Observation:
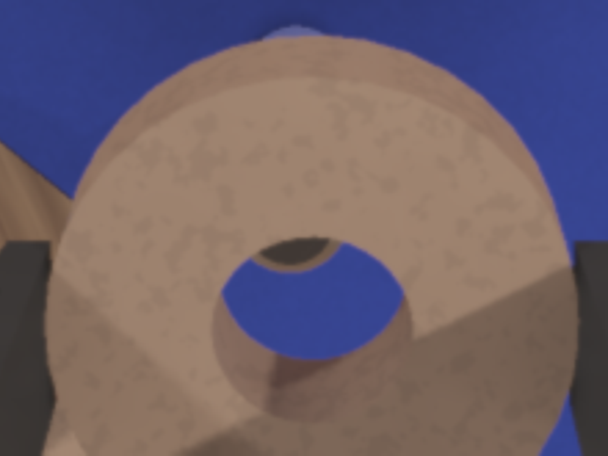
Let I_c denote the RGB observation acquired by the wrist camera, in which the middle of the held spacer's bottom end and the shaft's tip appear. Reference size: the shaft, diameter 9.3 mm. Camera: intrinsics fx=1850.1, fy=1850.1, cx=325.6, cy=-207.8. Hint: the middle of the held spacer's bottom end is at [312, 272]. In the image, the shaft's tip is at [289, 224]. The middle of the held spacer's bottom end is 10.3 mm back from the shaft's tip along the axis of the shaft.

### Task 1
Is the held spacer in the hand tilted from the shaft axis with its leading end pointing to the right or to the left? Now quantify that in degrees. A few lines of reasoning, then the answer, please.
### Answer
Leading end at [312, 272]
10 mm back along its center line: [312, 340]
If it were straight, that would be at [311, 340]
The difference has a component of 0.3 px to the right
At about 14.97 px/mm, that's 0.3 / 14.97 = 0.0 mm
Its rear end leans asin(0.0 / 10) = 0° that way
Final answer: 0°
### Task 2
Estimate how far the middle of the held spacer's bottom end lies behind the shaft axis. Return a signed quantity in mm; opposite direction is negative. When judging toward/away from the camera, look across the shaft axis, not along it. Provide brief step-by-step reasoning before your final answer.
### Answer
Leading end at [312, 272], shaft at [289, 224]
Gap along the axis ≈ 10.3 mm
Pushed straight on, it lands at [313, 212]
Its miss has a component of 12.7 px toward the viewer
Scale that way ≈ 12.04 px/mm
Offset = 12.7 / 12.04 = 1.1 mm
Final answer: -1.1
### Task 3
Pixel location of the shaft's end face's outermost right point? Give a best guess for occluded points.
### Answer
[333, 225]
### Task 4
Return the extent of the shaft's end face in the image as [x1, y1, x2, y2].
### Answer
[245, 183, 333, 265]
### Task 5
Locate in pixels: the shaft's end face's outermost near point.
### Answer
[290, 183]
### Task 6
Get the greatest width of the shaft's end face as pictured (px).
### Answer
87 px
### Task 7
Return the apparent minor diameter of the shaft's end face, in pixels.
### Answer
81 px
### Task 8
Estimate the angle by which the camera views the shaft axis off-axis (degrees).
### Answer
25°
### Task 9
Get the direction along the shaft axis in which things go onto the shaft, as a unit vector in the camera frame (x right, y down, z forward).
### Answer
[0.00, -0.20, 0.98]
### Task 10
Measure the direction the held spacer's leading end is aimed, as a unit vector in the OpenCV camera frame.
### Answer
[0.00, -0.20, 0.98]
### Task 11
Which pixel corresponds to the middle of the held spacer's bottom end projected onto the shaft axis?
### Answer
[286, 285]
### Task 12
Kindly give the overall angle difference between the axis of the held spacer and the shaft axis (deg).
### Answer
0°
